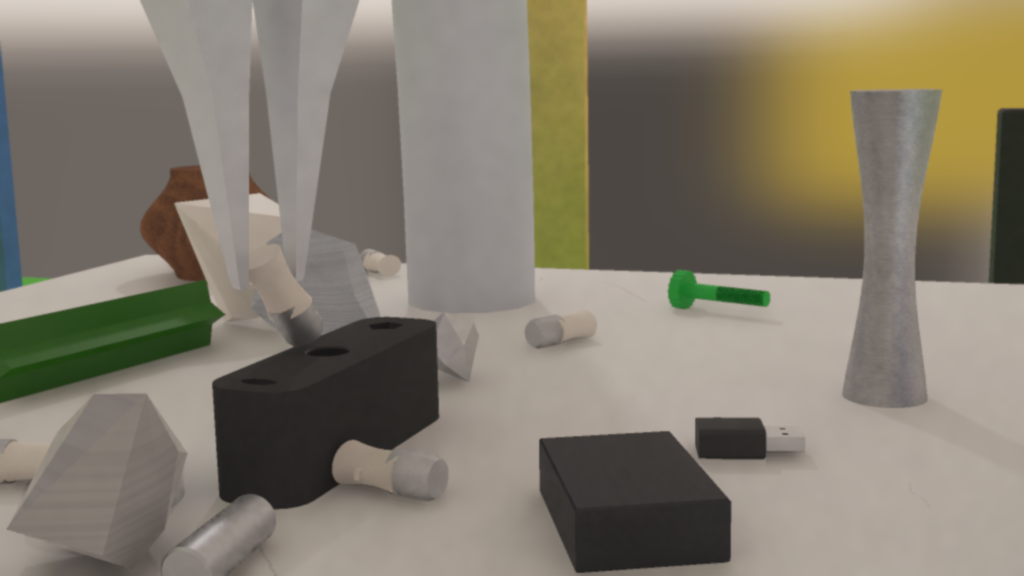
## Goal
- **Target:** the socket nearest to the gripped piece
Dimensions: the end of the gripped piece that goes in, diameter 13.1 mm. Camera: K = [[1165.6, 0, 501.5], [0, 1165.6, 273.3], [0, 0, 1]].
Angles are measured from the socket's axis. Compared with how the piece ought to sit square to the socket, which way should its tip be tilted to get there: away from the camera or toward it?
Toward it
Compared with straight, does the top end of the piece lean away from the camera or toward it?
toward
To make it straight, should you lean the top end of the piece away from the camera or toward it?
away
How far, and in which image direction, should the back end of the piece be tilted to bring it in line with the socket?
25.1° to the right
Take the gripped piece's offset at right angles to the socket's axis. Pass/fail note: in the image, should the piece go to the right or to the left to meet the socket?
To the right
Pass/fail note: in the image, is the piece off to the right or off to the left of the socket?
Off to the left
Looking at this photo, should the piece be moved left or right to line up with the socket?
It should be moved right.
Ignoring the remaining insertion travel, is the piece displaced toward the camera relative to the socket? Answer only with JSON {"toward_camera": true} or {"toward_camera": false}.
{"toward_camera": false}
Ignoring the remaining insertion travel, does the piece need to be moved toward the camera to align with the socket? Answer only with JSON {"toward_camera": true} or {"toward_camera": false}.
{"toward_camera": true}
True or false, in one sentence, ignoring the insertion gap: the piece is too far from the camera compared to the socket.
True, it is too far from the camera.
